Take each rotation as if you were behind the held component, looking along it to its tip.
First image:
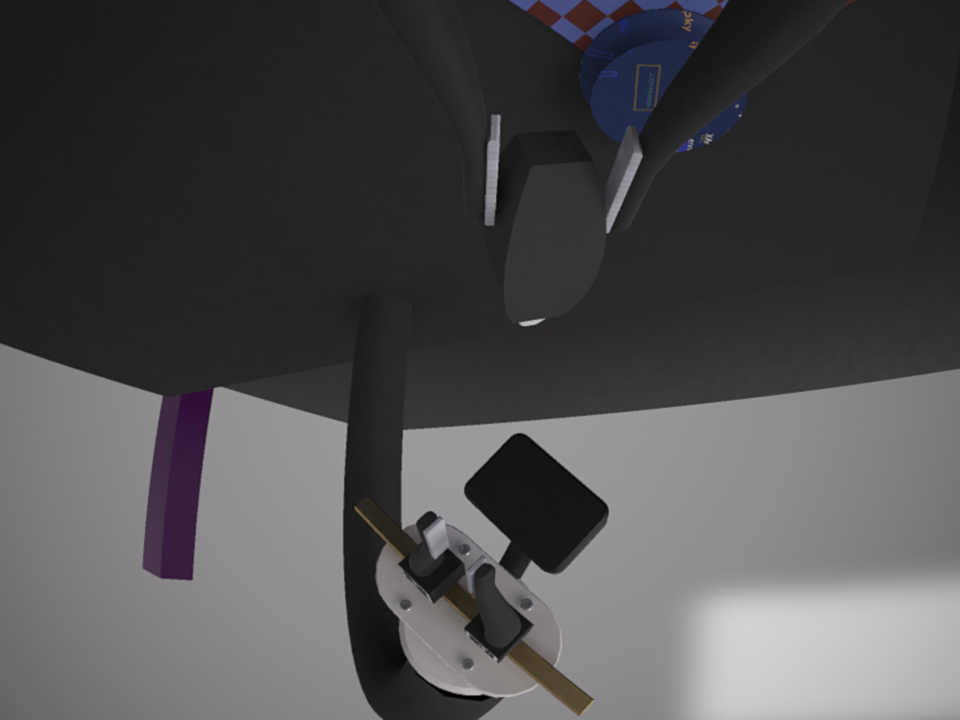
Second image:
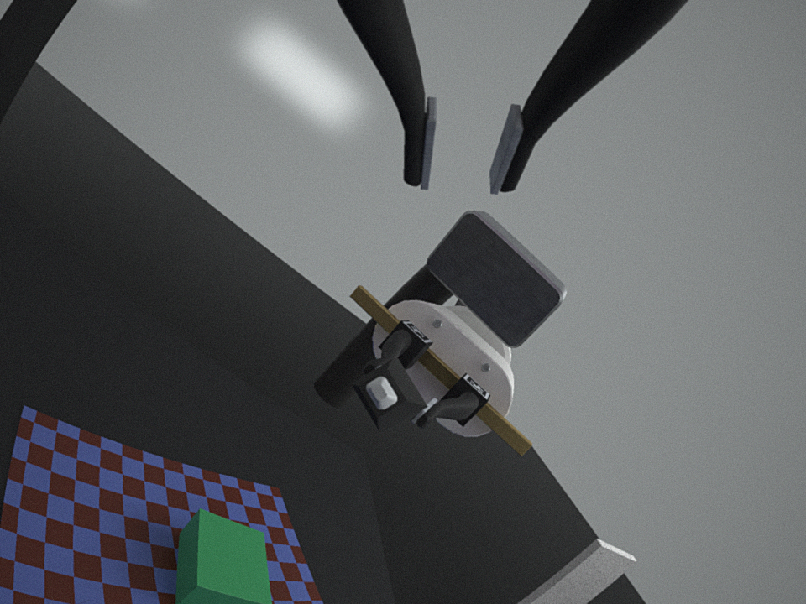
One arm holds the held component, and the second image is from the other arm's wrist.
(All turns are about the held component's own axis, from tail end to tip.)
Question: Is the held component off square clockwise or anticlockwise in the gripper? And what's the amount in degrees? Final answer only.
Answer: anticlockwise, 14.7°

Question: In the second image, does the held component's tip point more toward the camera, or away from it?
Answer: toward
